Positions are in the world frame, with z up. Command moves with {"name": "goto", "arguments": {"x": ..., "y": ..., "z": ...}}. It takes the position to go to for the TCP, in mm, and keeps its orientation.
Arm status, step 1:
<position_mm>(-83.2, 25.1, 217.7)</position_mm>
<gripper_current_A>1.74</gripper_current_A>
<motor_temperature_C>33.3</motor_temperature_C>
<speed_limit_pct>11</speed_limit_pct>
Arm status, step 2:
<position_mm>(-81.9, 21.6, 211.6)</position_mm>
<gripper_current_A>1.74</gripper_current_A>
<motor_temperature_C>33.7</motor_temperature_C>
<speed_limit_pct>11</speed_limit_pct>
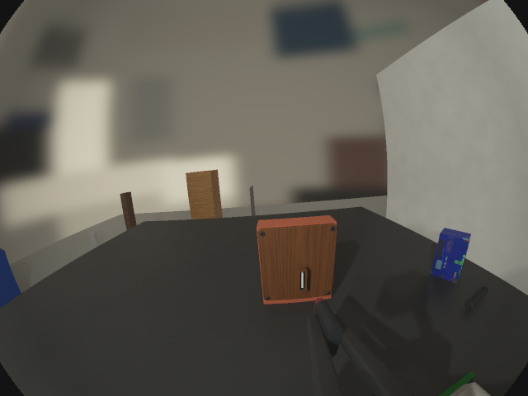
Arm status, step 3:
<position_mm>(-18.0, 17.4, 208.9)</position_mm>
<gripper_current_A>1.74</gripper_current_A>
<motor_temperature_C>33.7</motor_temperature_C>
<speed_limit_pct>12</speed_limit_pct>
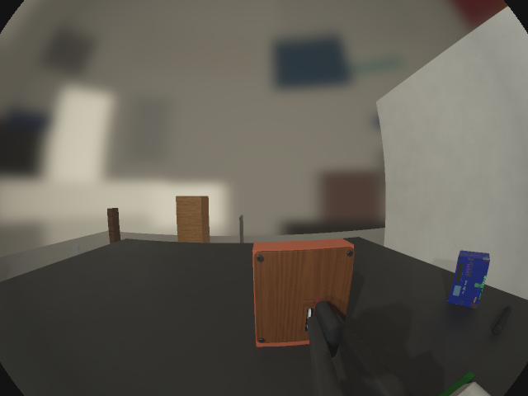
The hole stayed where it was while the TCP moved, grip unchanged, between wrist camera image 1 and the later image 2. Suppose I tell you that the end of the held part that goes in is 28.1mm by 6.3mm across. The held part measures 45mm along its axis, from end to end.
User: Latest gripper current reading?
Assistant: 1.74 A

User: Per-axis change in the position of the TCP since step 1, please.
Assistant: (65.2, -7.7, -8.8)
